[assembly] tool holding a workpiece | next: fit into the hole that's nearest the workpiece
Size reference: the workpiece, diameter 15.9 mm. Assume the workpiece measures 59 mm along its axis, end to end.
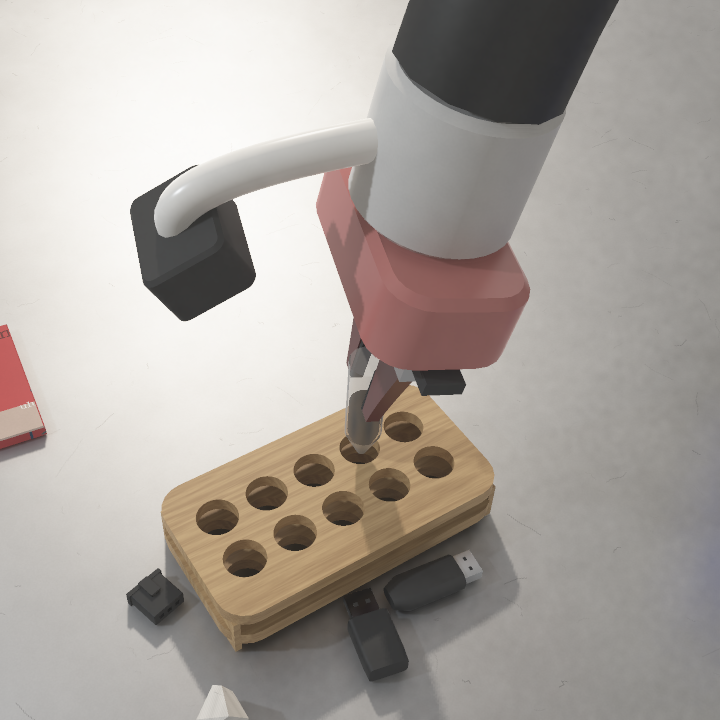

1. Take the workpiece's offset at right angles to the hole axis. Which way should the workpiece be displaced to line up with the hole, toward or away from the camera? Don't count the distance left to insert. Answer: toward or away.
away
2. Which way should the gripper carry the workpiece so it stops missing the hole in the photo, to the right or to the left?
It should carry it to the left.
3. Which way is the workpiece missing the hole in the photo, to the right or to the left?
It's missing it to the right.
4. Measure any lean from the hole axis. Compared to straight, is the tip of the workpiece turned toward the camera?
No
